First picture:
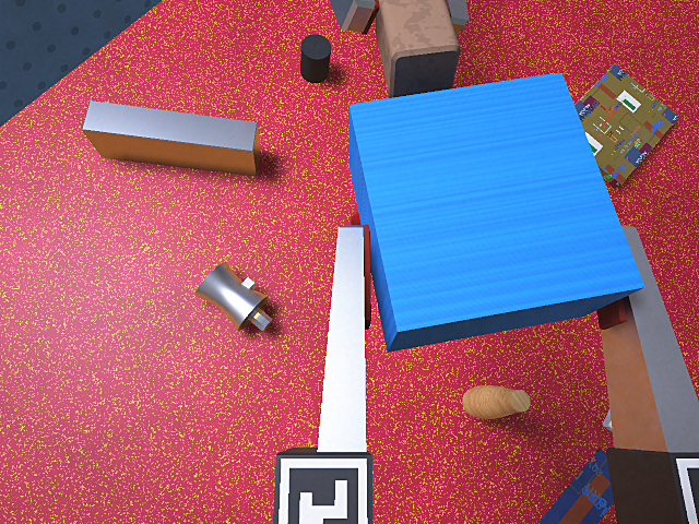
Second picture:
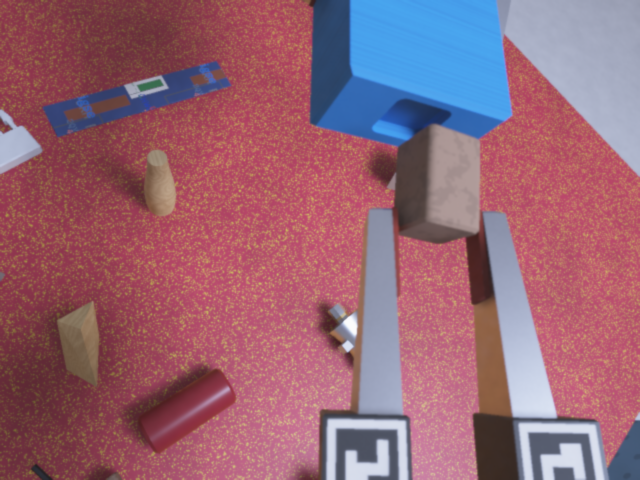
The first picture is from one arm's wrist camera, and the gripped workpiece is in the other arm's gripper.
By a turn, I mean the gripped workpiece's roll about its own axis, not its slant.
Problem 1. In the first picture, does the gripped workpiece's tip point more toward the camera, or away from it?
Toward
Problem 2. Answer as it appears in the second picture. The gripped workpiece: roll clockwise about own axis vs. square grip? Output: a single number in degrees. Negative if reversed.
22
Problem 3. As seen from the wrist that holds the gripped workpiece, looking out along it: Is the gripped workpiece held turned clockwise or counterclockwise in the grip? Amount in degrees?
Clockwise, 22 degrees
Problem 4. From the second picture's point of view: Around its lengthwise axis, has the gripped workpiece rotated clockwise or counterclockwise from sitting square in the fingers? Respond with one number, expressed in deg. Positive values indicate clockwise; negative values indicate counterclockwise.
22
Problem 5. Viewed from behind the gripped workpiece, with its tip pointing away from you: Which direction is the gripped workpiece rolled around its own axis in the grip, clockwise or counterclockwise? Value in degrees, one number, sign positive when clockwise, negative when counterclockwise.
22
